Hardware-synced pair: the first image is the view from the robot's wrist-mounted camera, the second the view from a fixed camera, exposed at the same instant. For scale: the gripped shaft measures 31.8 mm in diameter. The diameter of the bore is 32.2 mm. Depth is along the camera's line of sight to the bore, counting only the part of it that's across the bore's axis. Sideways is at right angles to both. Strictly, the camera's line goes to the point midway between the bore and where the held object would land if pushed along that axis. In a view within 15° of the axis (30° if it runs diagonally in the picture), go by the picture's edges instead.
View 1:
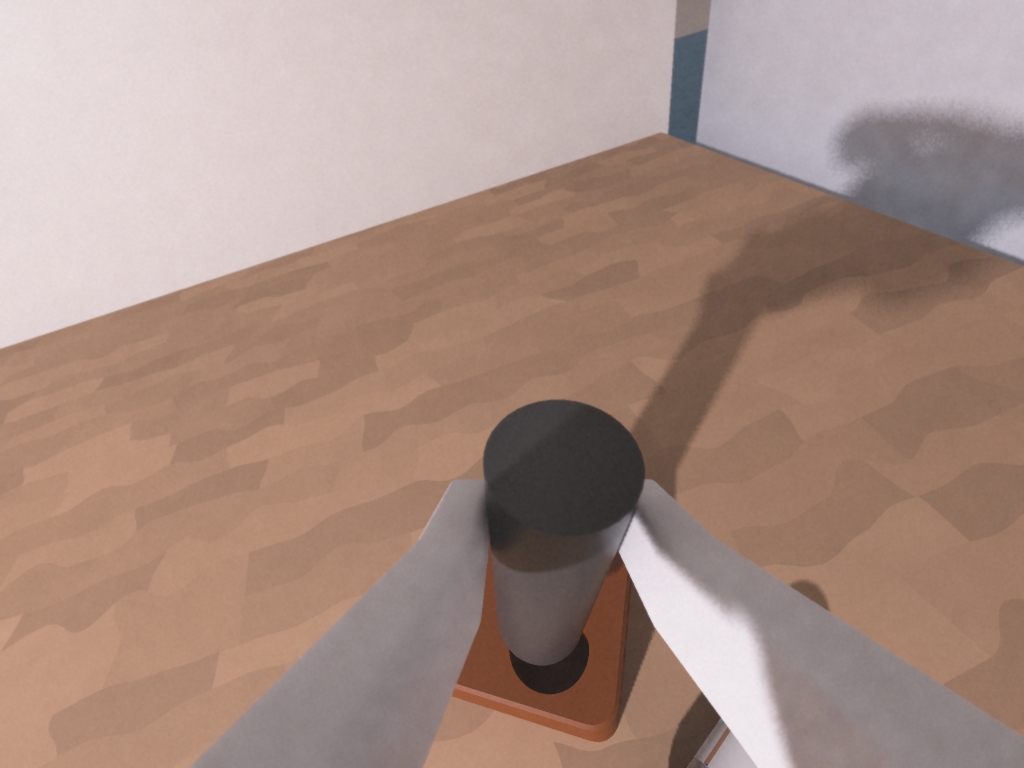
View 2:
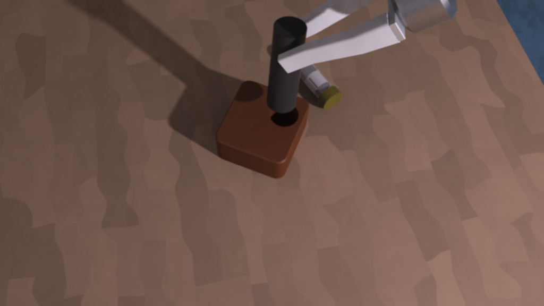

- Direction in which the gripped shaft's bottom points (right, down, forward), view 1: [0.00, 0.69, 0.73]
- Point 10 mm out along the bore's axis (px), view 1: [545, 638]
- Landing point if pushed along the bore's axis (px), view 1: [548, 633]
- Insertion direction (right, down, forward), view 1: [0.18, 0.69, 0.70]
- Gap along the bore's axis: 23.7 mm
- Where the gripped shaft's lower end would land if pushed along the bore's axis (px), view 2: [280, 113]
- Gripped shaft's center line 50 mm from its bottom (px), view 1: [548, 561]
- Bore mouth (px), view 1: [548, 645]
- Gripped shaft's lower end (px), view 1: [540, 615]
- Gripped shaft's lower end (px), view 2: [281, 102]
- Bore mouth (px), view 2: [284, 114]

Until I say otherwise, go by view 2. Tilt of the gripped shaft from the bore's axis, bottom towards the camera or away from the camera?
Towards

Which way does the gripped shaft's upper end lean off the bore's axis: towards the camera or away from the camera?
Away

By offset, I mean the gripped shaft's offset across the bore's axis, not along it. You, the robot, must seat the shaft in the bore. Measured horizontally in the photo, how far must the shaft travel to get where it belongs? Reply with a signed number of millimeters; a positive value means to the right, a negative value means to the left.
+4.4 mm
